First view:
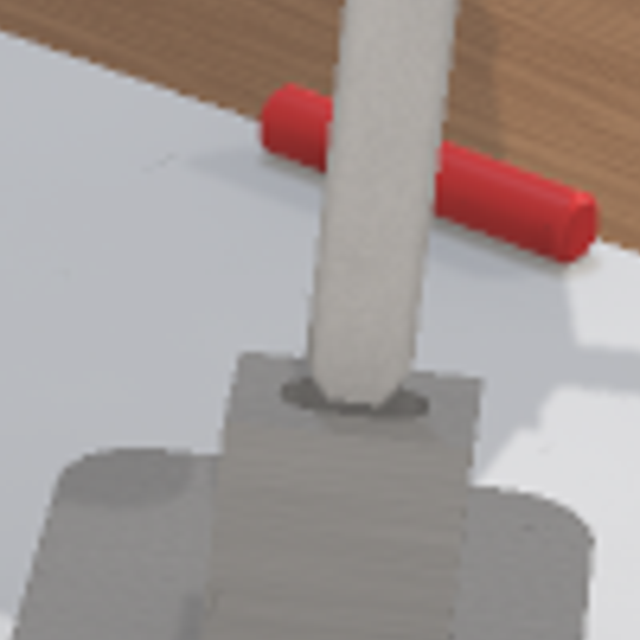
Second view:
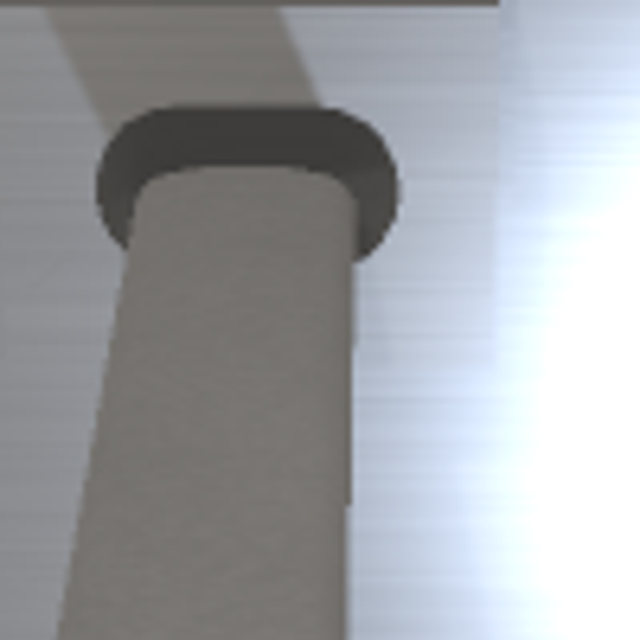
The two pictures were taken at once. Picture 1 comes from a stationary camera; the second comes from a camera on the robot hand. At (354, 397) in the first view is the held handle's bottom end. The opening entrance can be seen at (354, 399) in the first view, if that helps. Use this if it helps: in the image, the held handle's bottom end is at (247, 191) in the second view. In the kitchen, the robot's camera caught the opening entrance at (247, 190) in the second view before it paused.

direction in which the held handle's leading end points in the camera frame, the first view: [-0.04, 0.86, 0.51]
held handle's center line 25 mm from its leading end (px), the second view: (231, 347)
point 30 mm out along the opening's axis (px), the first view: (386, 128)
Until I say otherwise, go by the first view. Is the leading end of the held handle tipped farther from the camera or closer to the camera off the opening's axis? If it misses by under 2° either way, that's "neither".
neither
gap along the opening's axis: 0 mm
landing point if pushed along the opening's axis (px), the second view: (247, 190)
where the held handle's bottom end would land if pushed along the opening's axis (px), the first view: (354, 399)
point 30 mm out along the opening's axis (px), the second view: (228, 381)
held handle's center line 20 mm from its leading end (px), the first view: (375, 218)
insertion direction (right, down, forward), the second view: [0.00, -0.53, 0.85]
